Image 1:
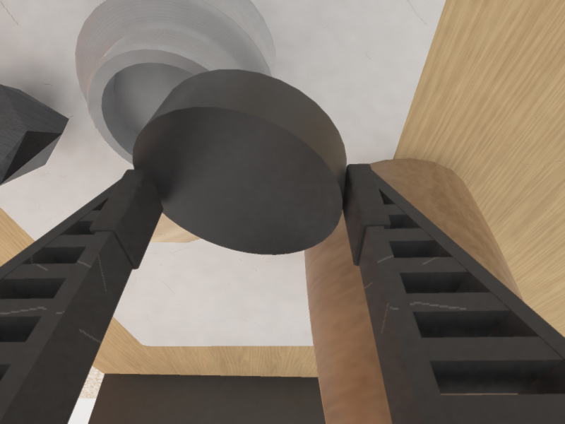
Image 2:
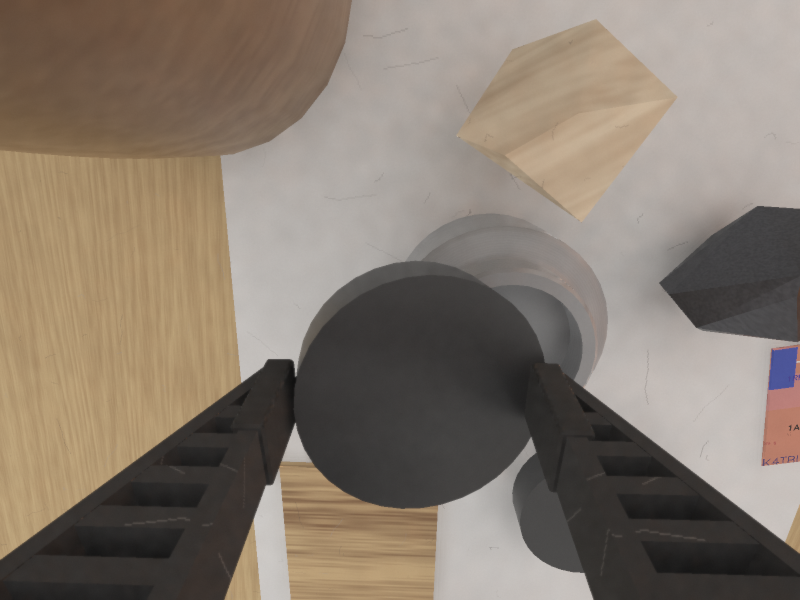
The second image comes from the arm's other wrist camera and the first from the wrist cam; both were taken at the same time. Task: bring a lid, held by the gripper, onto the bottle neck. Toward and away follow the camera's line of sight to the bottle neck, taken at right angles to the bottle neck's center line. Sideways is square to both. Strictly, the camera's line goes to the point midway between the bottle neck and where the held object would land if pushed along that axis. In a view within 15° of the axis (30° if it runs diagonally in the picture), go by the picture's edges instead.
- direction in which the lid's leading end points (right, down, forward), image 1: [0.19, -0.77, 0.60]
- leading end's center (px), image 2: (412, 370)
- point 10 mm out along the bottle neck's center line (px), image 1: (162, 147)
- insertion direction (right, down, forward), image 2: [0.03, -0.31, 0.95]
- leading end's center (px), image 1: (251, 160)
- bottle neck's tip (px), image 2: (507, 355)
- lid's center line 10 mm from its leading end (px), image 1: (241, 186)
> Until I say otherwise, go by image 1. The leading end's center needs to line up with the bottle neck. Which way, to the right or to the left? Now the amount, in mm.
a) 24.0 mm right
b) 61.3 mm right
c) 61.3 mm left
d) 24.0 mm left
d
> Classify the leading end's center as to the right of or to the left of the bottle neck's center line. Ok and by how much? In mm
right, 24.0 mm
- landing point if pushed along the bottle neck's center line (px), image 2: (412, 346)
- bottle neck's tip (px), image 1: (170, 127)
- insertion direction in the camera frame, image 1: [0.00, -0.76, 0.65]
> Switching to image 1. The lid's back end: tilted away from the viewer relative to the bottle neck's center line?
yes
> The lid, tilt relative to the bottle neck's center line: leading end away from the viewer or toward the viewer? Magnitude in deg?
toward, 6.4 degrees
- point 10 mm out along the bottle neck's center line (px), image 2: (515, 373)
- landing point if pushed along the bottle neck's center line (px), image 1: (254, 130)
